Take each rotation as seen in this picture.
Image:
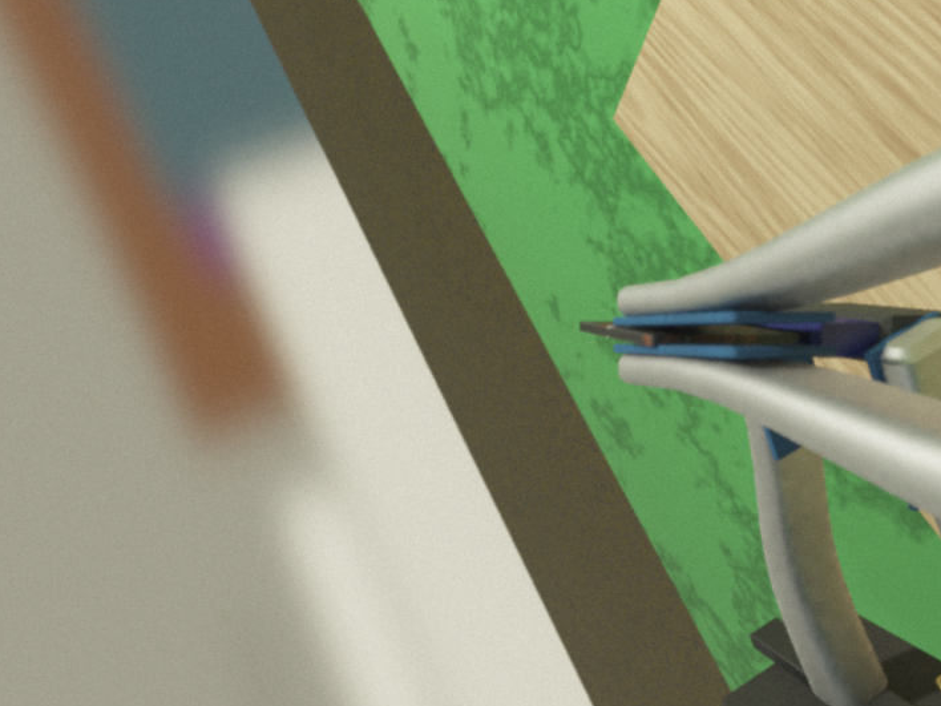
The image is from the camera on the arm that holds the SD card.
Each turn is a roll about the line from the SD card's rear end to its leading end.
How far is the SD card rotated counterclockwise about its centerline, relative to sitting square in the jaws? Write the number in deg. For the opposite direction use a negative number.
-7

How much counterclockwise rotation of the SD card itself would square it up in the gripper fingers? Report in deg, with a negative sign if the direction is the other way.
+7
